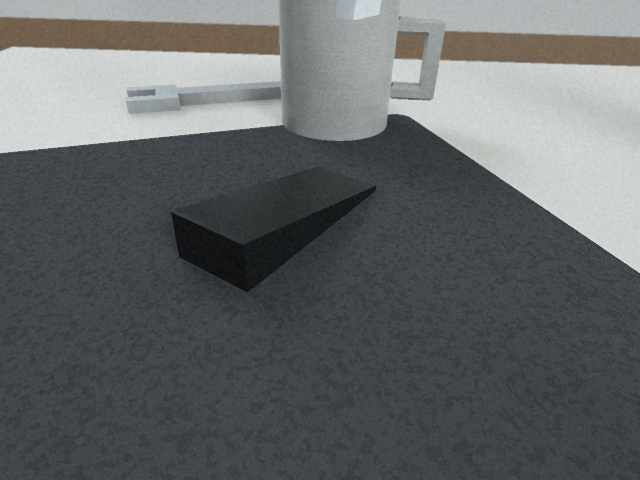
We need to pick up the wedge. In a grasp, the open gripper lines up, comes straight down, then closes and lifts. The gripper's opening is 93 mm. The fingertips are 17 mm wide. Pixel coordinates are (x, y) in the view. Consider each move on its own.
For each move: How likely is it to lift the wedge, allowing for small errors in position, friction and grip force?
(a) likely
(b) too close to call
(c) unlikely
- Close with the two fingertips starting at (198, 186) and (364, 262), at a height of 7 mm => a
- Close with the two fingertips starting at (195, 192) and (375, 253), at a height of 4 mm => a
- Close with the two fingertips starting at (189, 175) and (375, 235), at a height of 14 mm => b
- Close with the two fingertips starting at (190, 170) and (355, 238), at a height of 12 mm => a
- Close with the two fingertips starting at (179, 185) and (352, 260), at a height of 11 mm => a
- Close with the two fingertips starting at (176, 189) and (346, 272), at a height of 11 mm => a
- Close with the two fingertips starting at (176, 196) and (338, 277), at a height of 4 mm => a
